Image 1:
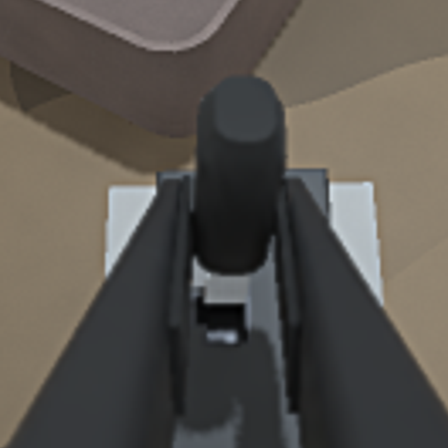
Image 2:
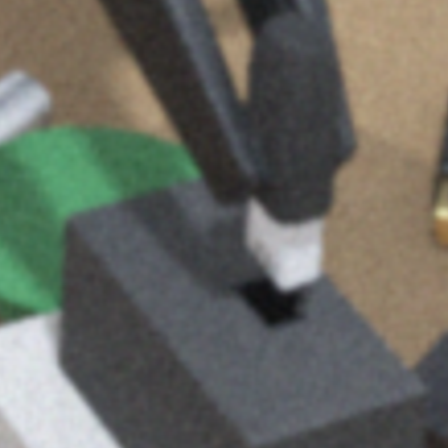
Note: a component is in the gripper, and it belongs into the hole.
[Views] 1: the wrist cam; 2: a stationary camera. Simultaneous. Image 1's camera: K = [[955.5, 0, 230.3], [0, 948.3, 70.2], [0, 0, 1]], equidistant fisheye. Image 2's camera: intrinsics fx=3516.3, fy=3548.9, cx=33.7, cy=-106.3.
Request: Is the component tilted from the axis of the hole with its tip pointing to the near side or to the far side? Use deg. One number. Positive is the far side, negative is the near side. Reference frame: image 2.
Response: 6
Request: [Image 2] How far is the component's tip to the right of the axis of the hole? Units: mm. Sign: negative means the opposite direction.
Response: 1.7
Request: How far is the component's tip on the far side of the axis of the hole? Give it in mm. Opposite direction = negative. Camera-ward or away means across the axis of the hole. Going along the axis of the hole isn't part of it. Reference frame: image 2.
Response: -2.4
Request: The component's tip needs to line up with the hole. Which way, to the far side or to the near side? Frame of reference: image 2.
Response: Far side
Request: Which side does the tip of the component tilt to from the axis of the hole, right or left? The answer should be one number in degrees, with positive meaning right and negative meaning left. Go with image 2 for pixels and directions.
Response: 1
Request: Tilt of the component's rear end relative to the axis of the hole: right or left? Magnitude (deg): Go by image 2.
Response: Left, 1°
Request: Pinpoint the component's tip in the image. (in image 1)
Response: (224, 273)
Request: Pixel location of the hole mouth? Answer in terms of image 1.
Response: (226, 310)
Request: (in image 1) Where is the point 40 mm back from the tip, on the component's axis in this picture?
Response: (240, 143)
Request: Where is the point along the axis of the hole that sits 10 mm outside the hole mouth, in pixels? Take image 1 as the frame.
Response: (225, 291)
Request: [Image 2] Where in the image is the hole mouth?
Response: (268, 302)
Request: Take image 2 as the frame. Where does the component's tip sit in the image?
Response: (282, 261)
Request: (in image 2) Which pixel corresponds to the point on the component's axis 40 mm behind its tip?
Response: (294, 75)
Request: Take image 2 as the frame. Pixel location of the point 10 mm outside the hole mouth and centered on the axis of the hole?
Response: (272, 254)
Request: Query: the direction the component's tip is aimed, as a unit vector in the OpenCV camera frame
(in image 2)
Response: [0.00, 0.79, 0.61]
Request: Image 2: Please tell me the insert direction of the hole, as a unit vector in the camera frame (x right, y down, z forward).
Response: [-0.03, 0.84, 0.53]
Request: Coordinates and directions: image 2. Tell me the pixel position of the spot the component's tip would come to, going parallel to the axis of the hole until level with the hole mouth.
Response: (278, 312)
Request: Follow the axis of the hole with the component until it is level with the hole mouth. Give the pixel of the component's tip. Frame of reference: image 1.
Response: (225, 295)
